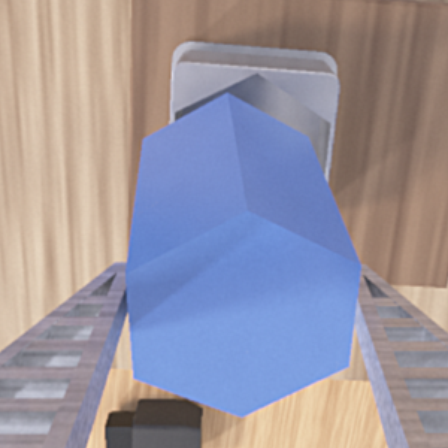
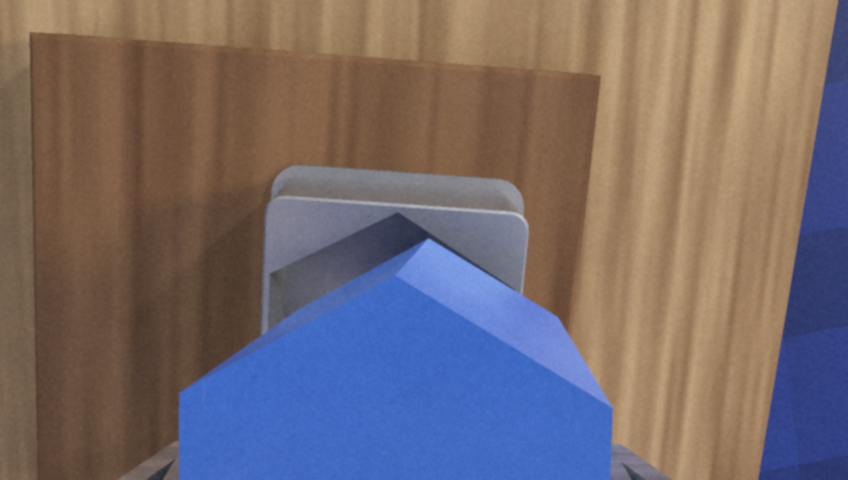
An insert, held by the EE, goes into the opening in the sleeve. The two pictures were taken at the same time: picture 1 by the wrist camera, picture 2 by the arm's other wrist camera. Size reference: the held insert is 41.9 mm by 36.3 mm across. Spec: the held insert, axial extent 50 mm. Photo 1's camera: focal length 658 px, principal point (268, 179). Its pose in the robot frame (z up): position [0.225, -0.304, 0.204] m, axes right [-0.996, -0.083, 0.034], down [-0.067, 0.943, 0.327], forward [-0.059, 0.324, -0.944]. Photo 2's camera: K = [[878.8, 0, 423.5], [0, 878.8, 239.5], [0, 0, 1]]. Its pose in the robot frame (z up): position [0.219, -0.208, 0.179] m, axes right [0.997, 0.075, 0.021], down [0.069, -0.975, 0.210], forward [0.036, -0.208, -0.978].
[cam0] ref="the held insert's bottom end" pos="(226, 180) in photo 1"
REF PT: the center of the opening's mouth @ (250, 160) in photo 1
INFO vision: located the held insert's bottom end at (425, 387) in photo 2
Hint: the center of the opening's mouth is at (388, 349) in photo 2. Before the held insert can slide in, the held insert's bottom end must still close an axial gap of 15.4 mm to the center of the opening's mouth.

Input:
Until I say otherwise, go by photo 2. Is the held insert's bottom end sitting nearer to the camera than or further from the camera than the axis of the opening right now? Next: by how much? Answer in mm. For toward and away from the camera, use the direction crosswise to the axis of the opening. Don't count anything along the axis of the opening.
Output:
further, 0.3 mm

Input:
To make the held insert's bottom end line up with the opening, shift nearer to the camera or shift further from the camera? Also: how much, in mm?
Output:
nearer, 0.3 mm

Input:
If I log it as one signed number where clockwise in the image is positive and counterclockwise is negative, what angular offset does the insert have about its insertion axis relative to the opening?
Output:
-3°

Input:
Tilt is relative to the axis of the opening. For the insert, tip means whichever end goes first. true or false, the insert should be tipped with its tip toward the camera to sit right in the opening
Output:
true

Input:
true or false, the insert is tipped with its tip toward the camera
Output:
false
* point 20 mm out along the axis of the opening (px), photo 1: (250, 188)
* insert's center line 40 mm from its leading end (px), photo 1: (239, 287)
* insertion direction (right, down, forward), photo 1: [-0.03, -0.33, 0.94]
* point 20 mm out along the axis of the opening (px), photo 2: (385, 398)
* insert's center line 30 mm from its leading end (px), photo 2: (408, 452)
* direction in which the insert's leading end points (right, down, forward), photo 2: [0.06, -0.06, 1.00]
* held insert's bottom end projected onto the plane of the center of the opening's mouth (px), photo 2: (423, 350)
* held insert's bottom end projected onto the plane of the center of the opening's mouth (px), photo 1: (228, 159)

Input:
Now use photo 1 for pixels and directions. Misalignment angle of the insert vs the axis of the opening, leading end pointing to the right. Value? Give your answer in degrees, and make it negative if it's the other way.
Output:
-5

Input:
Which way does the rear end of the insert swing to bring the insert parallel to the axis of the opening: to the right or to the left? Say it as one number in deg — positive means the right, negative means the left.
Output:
-5
